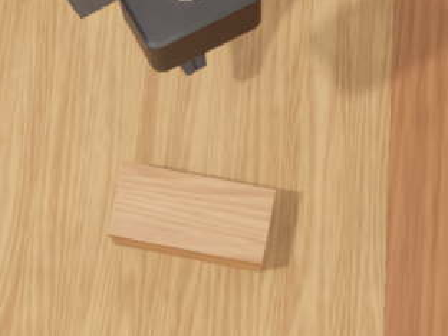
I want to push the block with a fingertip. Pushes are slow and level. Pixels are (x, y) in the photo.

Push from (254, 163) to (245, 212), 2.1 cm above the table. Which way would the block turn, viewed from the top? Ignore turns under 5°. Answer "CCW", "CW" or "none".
CW
